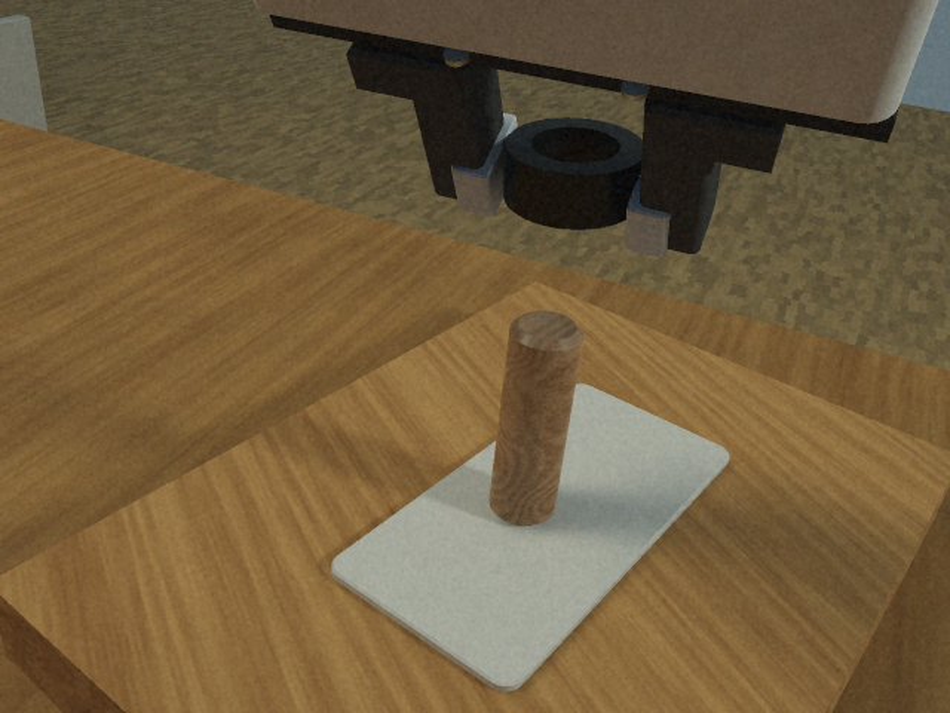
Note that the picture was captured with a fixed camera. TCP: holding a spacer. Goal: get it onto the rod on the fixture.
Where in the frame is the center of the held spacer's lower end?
(570, 198)

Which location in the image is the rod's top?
(547, 324)

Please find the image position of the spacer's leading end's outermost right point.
(639, 203)

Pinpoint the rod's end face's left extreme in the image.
(518, 320)

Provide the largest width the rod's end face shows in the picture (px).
59 px

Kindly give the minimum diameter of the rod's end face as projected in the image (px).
28 px

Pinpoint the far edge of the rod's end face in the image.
(549, 311)

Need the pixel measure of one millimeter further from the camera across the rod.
1.9

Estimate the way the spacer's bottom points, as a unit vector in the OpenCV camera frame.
[-0.01, 0.81, 0.59]

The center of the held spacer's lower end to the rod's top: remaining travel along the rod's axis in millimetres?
33.1 mm

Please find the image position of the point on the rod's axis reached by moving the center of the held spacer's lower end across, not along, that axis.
(565, 198)

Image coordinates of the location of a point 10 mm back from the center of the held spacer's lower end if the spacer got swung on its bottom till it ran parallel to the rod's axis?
(577, 156)

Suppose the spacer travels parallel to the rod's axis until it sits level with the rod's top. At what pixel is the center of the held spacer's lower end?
(552, 324)

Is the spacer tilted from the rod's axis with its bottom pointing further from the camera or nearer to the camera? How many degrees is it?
further, 5°

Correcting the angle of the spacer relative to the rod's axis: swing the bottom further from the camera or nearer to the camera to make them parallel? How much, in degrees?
nearer, 5°

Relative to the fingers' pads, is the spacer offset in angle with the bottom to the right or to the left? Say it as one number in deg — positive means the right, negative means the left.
2

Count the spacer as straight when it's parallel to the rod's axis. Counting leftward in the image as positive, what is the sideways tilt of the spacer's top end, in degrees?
3°
